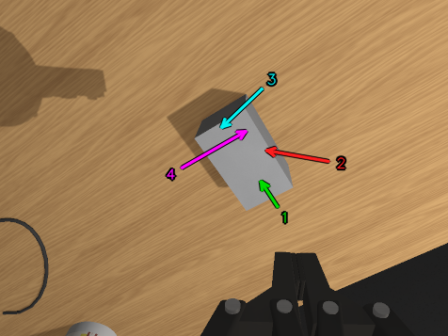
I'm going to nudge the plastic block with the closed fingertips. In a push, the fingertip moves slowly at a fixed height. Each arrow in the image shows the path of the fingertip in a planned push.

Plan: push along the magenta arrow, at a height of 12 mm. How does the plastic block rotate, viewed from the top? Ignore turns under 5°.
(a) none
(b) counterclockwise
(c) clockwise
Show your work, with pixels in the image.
The push goes from (182, 167) to (245, 131).
In the image, it goes mostly right.
The center of mass is at (246, 152).
The push's line passes above the center of mass.
Pushing right, above the center of mass, turns it clockwise.
Answer: c
